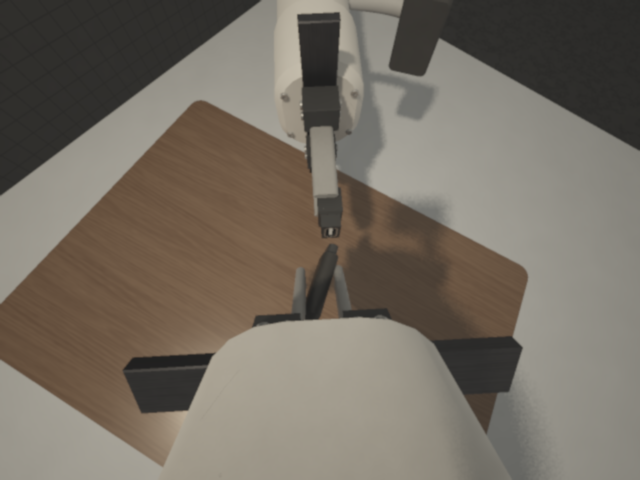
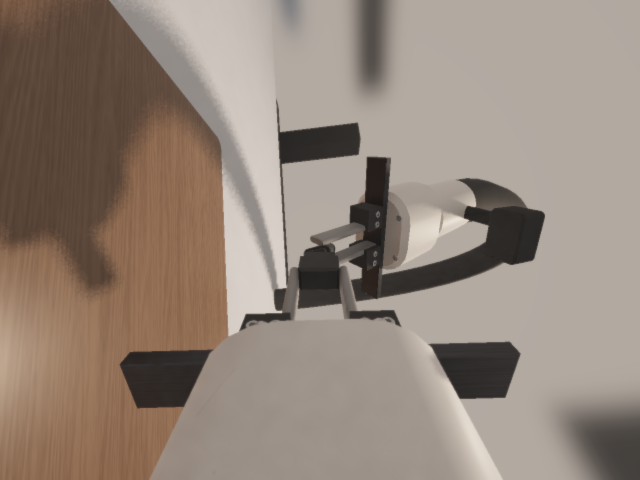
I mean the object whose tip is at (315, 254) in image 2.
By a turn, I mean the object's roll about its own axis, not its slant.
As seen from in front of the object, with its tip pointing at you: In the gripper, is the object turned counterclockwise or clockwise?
Counterclockwise
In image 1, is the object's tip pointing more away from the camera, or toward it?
Away
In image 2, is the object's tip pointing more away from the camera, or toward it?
Toward
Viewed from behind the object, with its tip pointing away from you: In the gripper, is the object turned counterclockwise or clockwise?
Clockwise
